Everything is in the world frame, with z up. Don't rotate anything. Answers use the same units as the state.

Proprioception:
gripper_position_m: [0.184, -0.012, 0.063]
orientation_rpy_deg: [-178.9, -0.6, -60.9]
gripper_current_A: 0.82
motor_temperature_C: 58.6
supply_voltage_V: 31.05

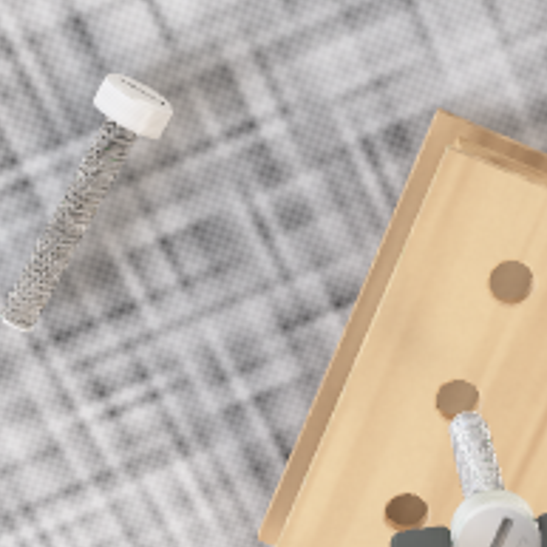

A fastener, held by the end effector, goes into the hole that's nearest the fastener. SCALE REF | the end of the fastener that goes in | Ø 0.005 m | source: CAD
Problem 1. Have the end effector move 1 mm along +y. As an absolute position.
[0.184, -0.011, 0.063]
